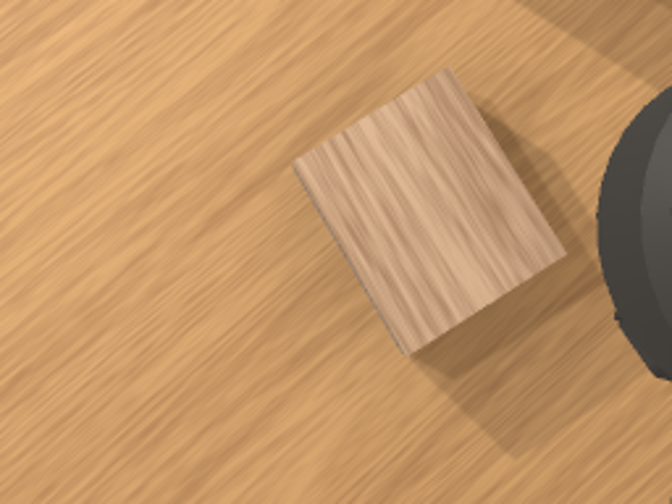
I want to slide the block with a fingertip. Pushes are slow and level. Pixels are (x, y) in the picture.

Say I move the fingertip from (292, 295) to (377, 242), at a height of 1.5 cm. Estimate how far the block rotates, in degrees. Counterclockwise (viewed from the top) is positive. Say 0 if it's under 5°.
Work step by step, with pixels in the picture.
In the picture, it goes mostly right.
The center of mass is at (423, 209).
The push's line passes through the center of mass.
Pushing right, through the center of mass, slides it with almost no turn.
Answer: 0
